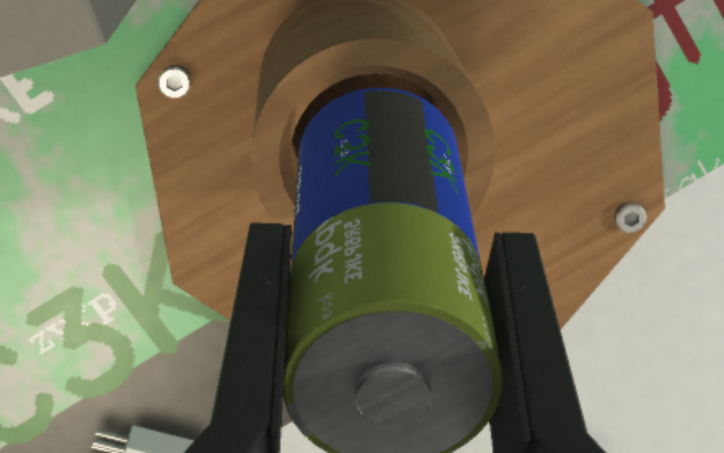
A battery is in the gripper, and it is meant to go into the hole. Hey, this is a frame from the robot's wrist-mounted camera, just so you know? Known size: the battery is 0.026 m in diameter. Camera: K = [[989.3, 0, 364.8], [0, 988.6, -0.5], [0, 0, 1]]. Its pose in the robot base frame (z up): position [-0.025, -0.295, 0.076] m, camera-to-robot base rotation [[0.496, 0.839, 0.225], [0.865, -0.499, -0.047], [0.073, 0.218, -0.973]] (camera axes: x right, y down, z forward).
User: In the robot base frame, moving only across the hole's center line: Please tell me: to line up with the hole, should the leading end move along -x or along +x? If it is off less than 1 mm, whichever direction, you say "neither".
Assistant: +x

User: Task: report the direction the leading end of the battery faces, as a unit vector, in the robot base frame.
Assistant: [-0.14, 0.14, -0.98]

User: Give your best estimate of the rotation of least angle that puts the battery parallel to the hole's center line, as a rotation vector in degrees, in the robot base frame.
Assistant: [-8, -8, 0]

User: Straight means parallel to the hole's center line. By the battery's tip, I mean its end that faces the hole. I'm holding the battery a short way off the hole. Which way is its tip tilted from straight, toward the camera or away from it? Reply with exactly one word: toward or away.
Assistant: toward

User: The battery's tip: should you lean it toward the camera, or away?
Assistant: away

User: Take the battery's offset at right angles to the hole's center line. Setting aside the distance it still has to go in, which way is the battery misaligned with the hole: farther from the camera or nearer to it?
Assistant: Nearer

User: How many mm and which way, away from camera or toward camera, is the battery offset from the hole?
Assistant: 3 mm toward the camera.

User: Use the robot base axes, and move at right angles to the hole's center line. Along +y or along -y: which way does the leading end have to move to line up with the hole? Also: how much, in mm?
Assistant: -y, 2 mm

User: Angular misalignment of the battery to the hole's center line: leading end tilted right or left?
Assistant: right

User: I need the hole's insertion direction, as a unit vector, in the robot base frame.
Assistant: [0.00, 0.00, -1.00]

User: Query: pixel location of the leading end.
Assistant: (378, 156)

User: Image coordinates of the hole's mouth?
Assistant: (374, 156)

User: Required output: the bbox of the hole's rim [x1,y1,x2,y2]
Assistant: [291, 77, 456, 233]

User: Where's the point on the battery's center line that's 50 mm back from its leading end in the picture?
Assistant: (393, 390)

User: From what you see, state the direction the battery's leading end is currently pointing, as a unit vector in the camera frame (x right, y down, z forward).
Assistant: [-0.02, -0.40, 0.91]

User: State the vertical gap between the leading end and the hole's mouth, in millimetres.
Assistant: 9 mm

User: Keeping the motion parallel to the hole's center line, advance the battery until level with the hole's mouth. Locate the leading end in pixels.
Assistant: (373, 137)

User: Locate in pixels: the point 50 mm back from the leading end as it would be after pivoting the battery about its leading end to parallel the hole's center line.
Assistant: (415, 318)
